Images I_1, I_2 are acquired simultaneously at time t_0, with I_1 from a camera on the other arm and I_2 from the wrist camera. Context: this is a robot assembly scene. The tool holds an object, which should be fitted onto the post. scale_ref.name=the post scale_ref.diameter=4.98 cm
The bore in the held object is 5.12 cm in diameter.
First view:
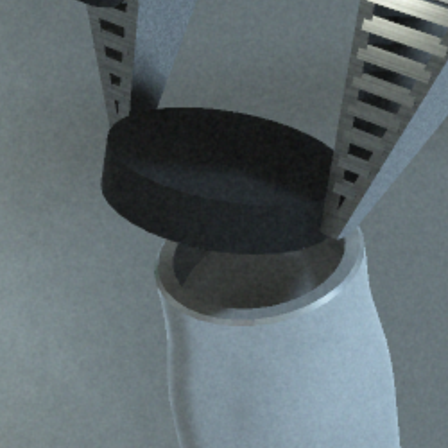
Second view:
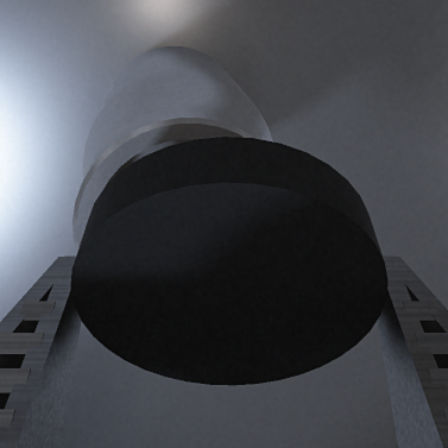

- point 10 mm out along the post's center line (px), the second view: (191,250)
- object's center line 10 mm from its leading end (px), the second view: (229,293)
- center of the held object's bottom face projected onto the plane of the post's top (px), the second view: (221,220)
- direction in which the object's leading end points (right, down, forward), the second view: [0.00, -0.56, 0.83]
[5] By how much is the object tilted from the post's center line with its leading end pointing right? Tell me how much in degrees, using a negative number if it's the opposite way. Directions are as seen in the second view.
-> +10
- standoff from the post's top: 1.39 cm
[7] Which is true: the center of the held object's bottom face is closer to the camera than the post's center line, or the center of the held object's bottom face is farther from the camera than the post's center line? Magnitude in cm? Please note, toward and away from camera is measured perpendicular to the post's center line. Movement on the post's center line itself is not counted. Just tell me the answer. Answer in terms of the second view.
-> 0.03 cm closer
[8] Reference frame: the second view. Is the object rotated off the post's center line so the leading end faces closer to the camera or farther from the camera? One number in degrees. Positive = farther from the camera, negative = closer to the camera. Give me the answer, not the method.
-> -19
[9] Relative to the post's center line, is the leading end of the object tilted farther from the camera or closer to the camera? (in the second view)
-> closer
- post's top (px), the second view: (188,228)
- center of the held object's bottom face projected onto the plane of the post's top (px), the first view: (230,245)
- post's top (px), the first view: (259,249)
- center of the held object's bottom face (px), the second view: (229,250)
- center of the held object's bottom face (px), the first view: (221,198)
